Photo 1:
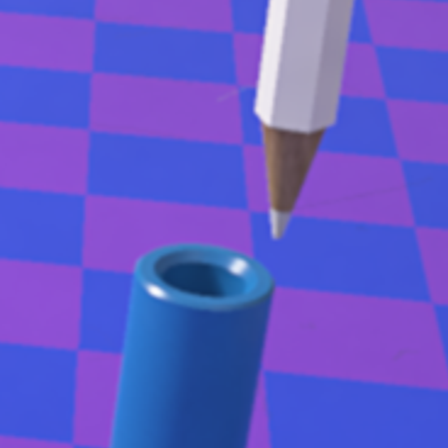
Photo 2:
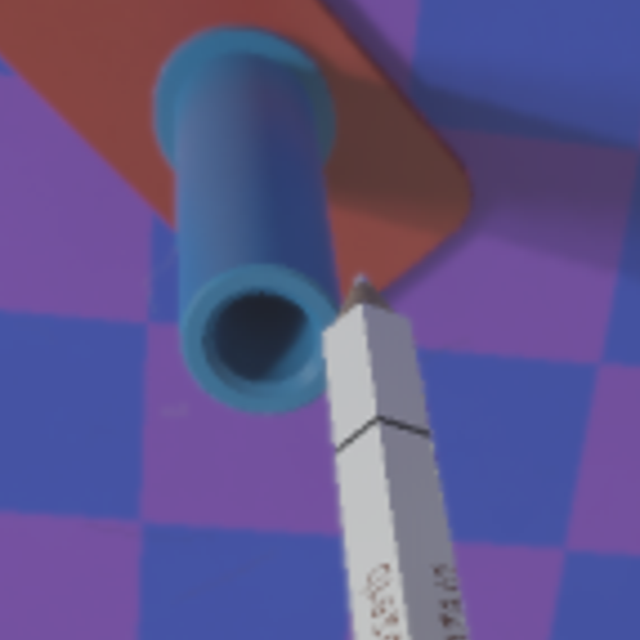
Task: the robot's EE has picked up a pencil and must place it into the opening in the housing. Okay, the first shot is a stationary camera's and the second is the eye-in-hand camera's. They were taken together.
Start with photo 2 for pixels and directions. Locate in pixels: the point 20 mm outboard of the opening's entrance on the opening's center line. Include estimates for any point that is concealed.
(276, 470)
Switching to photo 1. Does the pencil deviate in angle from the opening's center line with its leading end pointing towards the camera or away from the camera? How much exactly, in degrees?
Towards, 2 degrees
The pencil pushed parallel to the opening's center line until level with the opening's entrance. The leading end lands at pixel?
(275, 248)
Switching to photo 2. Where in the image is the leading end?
(361, 278)
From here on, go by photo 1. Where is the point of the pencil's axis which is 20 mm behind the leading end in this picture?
(305, 47)
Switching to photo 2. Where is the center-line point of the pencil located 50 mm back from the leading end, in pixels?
(409, 611)
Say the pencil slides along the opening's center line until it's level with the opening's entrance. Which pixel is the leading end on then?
(360, 272)
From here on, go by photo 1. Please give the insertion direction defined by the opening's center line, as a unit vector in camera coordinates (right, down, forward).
[-0.02, 0.87, 0.49]
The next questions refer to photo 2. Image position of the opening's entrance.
(265, 343)
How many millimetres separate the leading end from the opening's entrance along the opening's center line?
1.2 mm
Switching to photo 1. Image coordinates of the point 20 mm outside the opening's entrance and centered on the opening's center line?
(234, 84)
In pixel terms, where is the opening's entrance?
(205, 273)
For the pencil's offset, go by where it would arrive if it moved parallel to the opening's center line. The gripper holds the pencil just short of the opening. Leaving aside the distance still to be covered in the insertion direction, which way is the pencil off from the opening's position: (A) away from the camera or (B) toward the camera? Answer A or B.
A
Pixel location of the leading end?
(277, 237)
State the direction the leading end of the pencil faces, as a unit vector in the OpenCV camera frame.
[-0.01, 0.89, 0.45]
